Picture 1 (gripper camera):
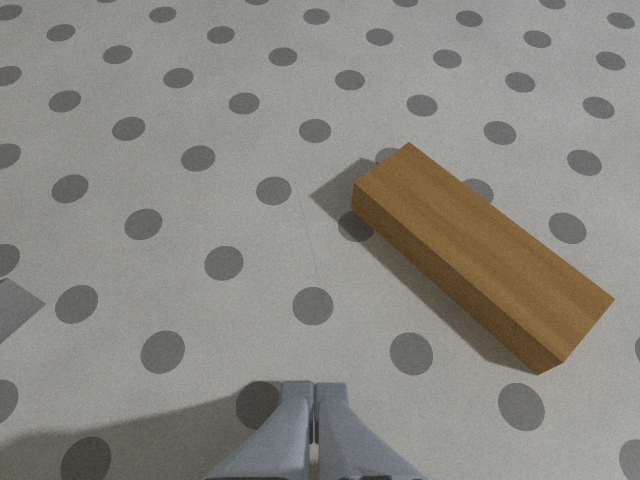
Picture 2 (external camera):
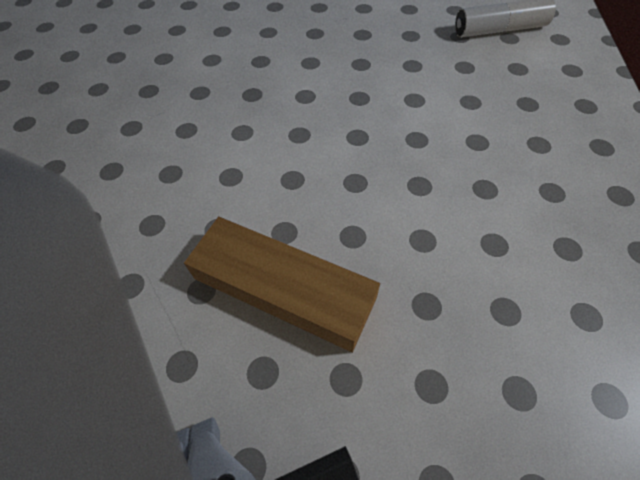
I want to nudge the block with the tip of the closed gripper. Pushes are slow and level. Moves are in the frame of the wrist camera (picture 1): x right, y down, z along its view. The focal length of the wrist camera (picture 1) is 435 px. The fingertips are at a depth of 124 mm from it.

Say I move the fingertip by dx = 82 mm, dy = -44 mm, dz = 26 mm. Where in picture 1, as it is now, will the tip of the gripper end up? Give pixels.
(551, 239)

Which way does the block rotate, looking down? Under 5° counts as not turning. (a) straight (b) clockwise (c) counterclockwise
c

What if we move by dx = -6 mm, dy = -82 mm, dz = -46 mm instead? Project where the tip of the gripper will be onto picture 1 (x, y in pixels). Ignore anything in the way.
(274, 28)

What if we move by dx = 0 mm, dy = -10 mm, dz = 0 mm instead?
(315, 358)
